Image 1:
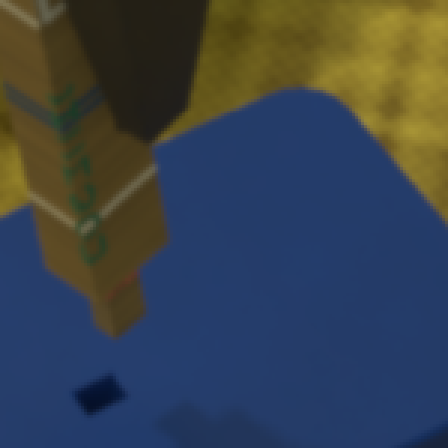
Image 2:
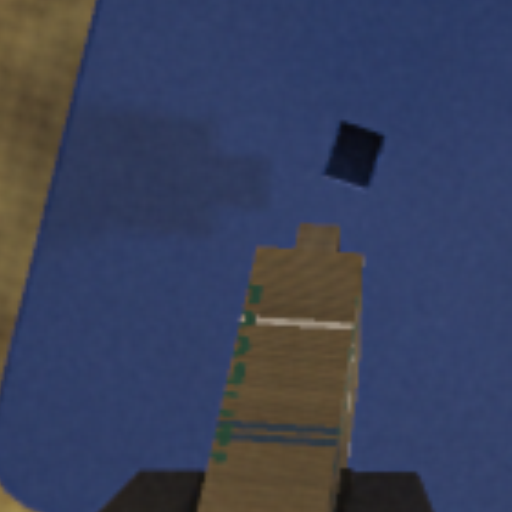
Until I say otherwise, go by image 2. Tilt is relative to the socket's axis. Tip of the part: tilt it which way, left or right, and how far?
4° to the right

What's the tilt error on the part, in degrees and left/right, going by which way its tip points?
4° left

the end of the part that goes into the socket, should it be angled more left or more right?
right

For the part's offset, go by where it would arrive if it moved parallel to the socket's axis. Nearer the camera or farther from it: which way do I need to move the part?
Nearer the camera.

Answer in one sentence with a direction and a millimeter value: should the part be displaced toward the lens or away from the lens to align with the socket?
It should be displaced 2 mm toward the lens.

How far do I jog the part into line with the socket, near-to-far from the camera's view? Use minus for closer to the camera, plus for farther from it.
-2 mm

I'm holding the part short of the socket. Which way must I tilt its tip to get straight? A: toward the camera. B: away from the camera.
A

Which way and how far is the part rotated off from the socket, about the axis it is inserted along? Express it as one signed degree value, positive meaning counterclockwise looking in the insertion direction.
+15°

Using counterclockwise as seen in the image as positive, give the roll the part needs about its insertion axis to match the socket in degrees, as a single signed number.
-15
